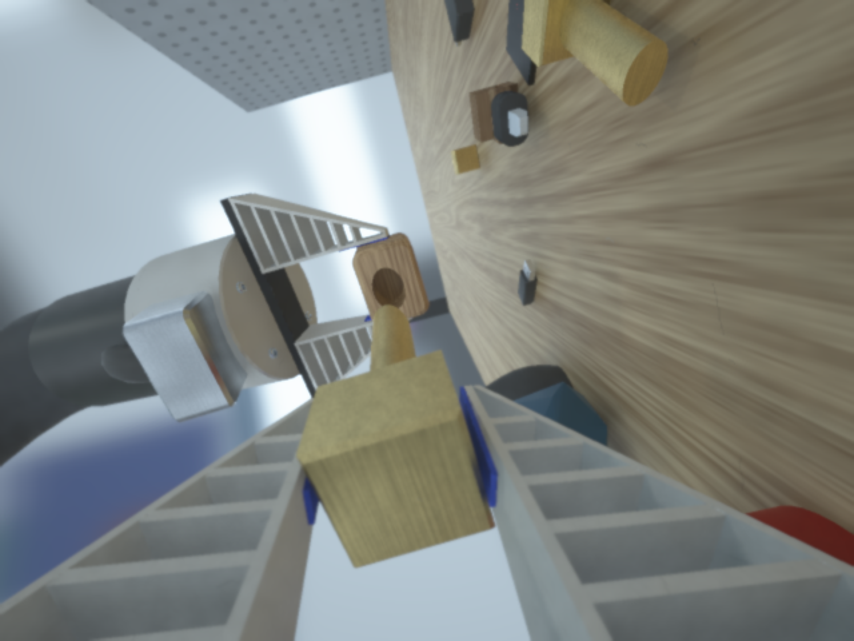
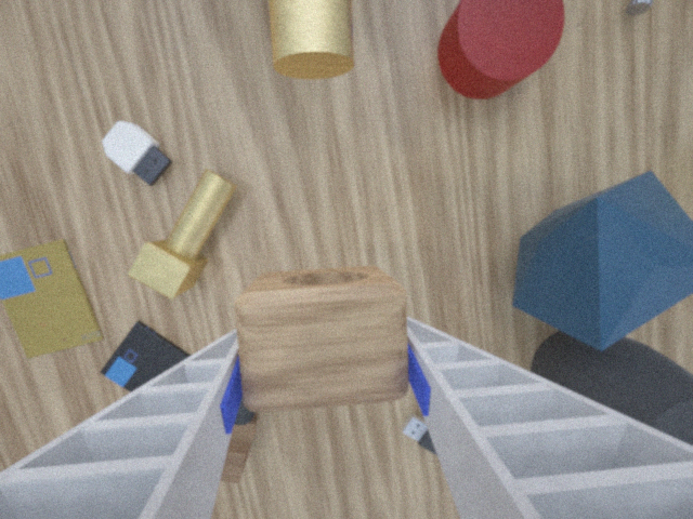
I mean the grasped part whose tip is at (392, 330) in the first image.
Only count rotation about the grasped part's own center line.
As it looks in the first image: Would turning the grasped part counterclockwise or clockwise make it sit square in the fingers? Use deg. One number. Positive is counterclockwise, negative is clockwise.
-14.2
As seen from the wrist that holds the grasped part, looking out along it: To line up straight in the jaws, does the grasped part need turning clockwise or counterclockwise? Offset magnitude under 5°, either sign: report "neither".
Clockwise
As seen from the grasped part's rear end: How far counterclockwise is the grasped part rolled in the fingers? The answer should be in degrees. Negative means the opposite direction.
+14.2
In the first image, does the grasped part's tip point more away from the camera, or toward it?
Away
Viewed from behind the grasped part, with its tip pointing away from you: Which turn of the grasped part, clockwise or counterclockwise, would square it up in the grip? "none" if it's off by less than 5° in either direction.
Clockwise
